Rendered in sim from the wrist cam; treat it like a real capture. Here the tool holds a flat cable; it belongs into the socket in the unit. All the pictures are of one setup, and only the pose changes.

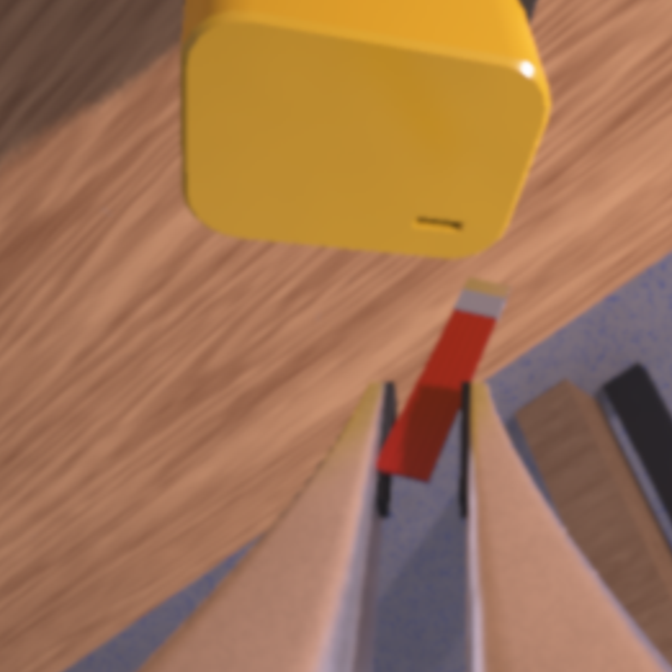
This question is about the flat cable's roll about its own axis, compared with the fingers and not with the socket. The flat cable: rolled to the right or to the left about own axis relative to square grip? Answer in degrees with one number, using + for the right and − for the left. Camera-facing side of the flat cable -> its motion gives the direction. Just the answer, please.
6

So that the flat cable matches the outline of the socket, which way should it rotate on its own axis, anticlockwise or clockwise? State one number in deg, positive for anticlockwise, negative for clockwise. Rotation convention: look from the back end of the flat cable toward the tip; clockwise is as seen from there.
-11

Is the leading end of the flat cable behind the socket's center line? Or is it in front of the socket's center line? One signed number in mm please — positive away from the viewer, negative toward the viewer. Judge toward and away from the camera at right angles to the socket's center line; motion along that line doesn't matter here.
3.1

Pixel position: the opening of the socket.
[438, 224]

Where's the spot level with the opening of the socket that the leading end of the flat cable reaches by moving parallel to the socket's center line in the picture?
[478, 230]

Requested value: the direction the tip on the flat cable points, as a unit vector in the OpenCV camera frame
[0.23, -0.63, 0.74]

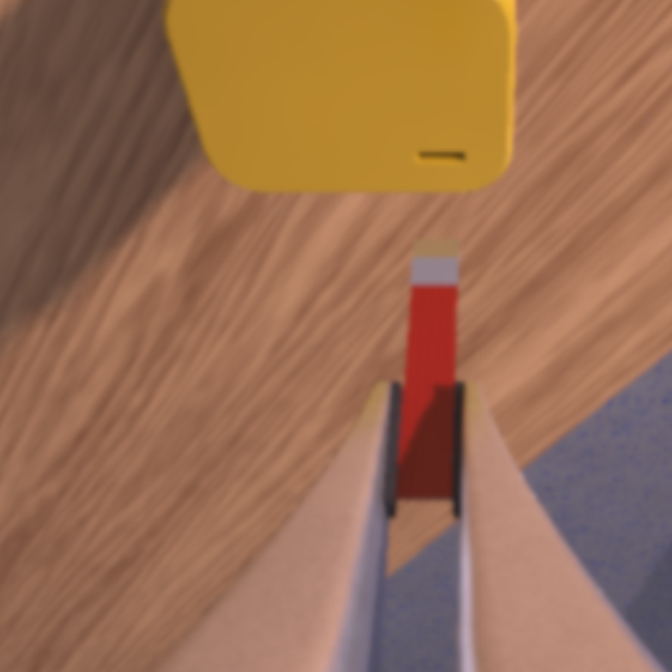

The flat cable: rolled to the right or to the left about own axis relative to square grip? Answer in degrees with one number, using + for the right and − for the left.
0

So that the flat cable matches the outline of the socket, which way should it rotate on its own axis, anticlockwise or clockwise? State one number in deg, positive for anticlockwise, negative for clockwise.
0

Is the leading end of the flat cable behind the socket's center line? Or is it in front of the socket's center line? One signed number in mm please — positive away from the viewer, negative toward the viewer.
0.0

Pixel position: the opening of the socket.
[440, 157]

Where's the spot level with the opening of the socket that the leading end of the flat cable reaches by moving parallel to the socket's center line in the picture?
[440, 157]

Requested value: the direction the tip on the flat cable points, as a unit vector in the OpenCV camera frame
[0.00, -0.82, 0.58]

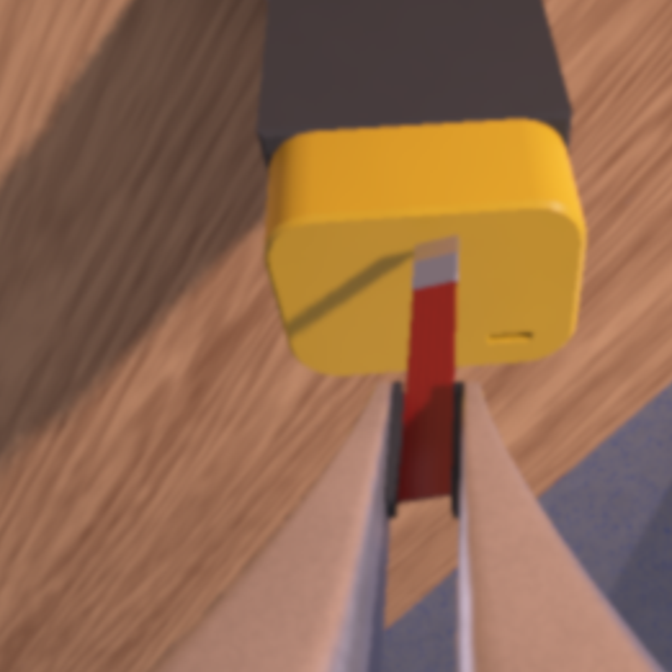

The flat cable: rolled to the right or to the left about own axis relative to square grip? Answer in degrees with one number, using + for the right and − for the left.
-17

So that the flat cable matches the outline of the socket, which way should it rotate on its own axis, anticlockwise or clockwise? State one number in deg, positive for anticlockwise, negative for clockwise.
-17

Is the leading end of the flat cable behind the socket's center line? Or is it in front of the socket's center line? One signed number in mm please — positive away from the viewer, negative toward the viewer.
-28.8

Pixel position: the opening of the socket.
[510, 337]

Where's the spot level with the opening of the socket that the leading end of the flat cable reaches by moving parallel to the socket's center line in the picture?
[435, 229]

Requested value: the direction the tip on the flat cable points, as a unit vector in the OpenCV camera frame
[0.00, -0.82, 0.58]
